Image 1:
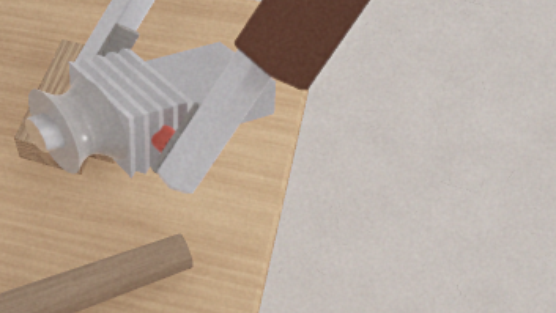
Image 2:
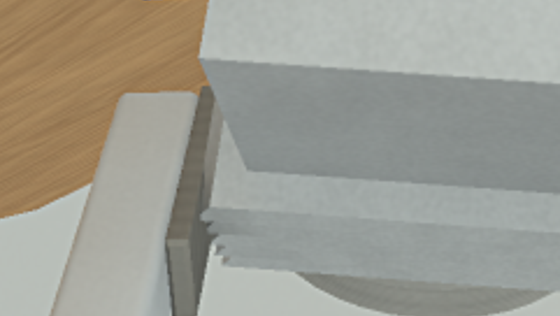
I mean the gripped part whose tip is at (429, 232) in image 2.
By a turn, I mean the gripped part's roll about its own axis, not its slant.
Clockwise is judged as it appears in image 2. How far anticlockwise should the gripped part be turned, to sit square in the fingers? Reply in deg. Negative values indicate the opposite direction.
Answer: +5.3
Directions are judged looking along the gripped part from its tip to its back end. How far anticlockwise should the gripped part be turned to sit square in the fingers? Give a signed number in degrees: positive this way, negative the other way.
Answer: -5.3
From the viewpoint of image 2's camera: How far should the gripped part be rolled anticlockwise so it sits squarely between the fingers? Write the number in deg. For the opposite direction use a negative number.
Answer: +5.3
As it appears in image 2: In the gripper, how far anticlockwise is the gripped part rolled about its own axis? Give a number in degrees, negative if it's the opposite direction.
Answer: -5.3
